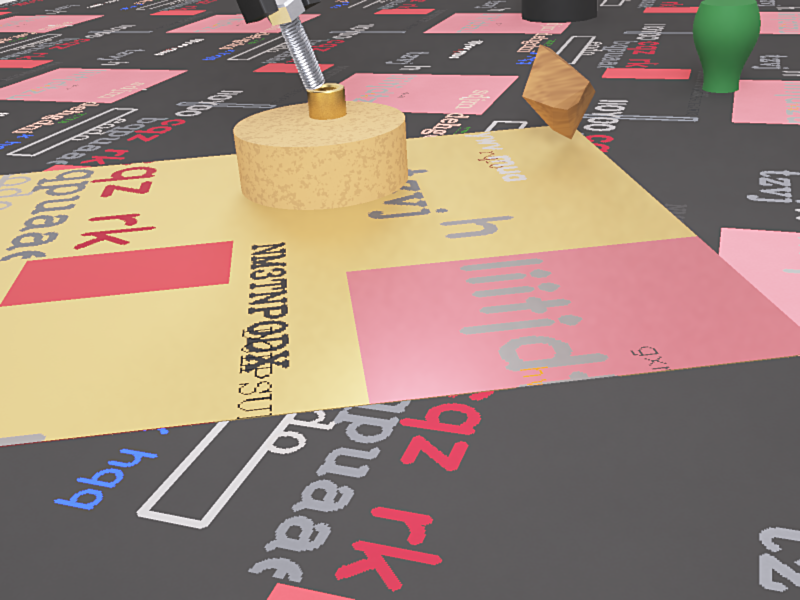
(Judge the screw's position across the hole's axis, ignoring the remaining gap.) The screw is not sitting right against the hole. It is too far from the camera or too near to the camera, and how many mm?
Too near to the camera, by 5 mm.
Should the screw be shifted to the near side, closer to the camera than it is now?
No
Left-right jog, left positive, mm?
-5 mm
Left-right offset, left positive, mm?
5 mm
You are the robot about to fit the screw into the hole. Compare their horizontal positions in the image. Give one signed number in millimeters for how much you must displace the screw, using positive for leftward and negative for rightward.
-5 mm
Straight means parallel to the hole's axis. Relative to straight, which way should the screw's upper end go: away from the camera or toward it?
Its upper end should go away from the camera.
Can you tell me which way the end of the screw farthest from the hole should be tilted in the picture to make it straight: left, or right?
Right
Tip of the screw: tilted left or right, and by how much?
Right by 15.6°
